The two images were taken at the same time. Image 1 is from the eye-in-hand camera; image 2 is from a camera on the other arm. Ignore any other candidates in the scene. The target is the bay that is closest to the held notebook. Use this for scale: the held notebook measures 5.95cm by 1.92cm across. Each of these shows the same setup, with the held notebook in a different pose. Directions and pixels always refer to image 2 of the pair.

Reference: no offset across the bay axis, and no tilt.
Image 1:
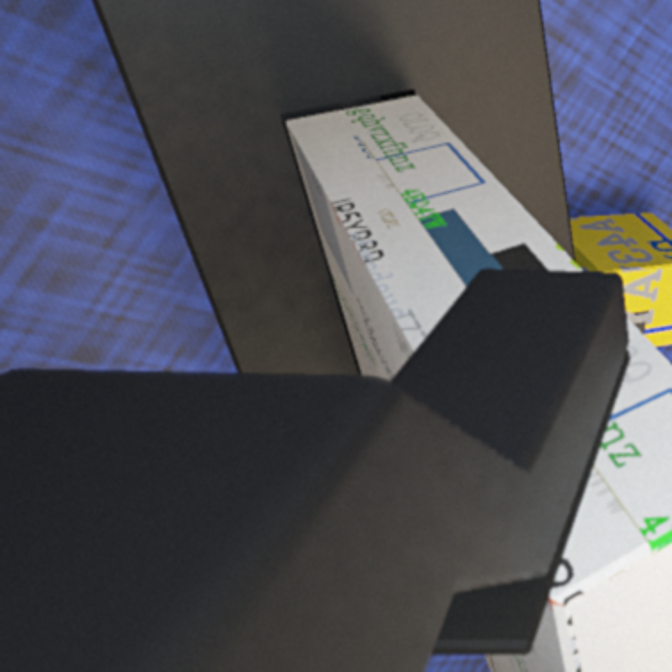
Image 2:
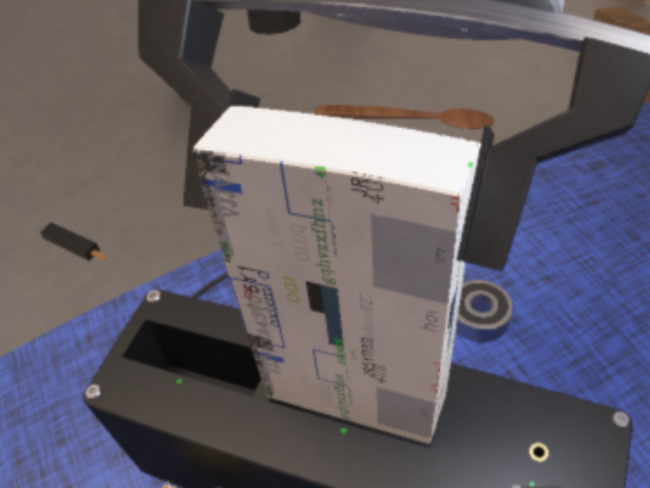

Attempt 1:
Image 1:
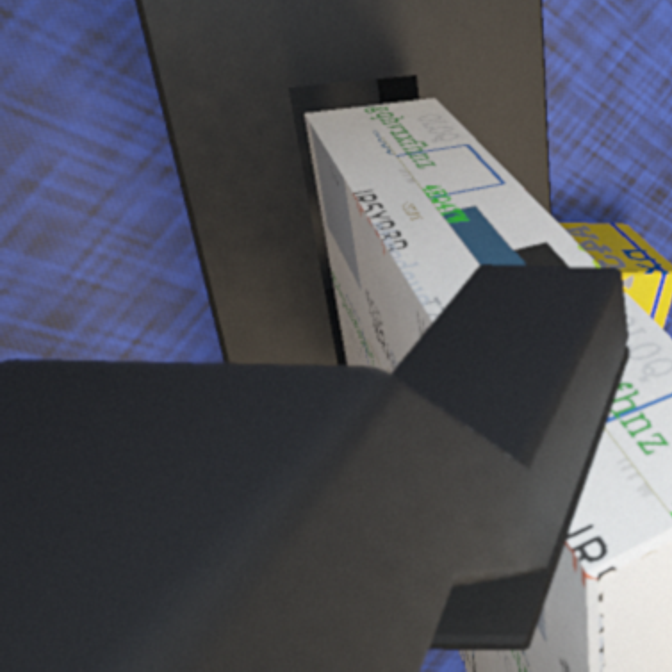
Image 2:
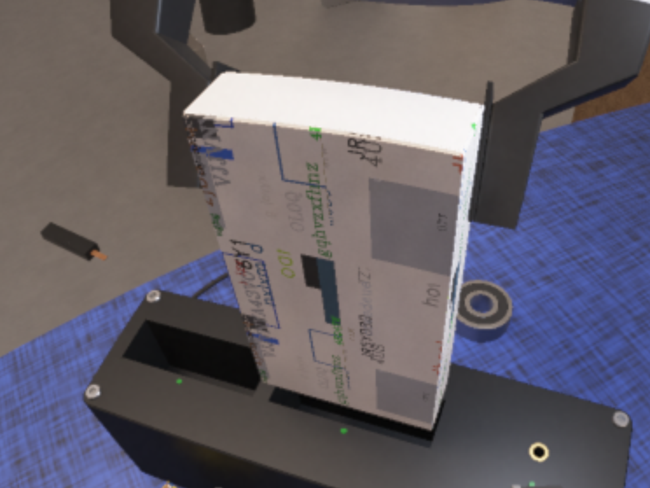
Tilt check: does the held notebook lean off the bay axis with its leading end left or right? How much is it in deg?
0°
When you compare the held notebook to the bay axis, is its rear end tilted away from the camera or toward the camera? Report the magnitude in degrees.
0°
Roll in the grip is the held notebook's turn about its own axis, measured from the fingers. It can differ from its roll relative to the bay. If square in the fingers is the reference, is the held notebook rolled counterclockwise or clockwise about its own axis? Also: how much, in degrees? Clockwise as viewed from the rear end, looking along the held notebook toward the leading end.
clockwise, 5°
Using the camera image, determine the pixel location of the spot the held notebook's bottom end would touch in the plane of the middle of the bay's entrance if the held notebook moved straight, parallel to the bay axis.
x=355, y=400
